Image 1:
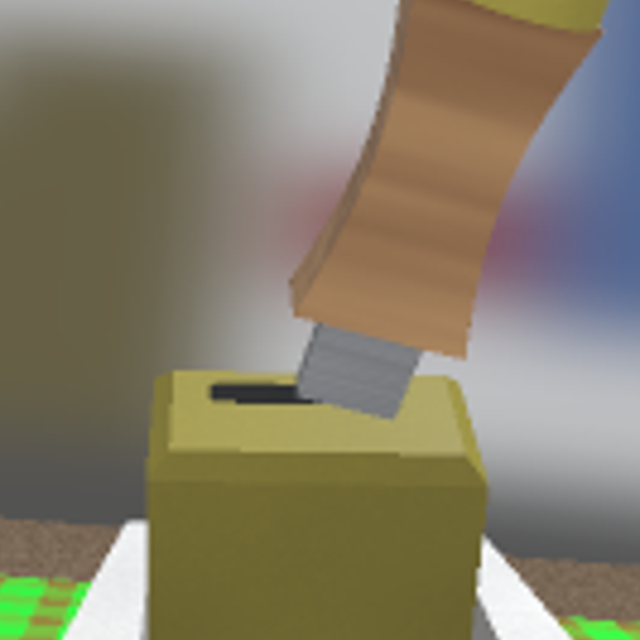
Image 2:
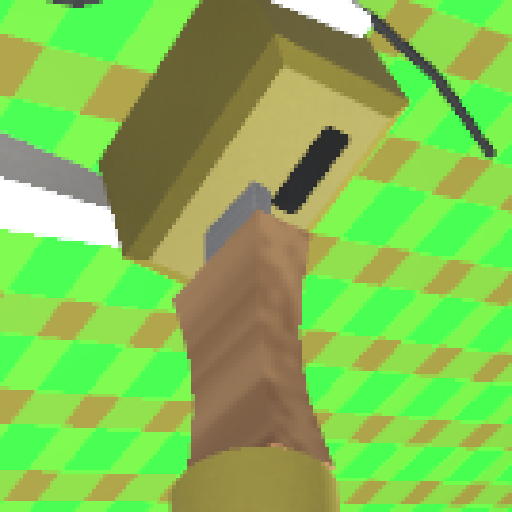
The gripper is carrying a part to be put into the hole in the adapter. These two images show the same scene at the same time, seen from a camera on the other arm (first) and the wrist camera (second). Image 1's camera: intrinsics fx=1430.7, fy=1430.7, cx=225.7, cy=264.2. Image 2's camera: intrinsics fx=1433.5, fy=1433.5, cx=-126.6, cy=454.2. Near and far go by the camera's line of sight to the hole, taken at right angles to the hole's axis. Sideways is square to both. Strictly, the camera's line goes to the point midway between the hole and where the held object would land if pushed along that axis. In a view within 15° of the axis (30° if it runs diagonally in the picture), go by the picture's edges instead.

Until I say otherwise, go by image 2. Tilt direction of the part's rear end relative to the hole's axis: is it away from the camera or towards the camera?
away
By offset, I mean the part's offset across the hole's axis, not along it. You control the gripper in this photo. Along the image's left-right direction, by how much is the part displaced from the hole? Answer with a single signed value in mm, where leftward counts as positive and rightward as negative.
+8 mm
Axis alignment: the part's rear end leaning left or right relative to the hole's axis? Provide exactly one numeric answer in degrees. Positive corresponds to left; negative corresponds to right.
+13
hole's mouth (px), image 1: x=266, y=393
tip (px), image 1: x=343, y=402
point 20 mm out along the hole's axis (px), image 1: x=274, y=178
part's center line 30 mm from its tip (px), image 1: x=474, y=65
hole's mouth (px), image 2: x=310, y=171
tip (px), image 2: x=236, y=211
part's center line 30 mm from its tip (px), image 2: x=249, y=444
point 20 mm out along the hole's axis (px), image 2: x=363, y=275
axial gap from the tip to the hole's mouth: 2 mm
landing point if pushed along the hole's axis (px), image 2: x=231, y=199
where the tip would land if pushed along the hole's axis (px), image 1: x=342, y=427
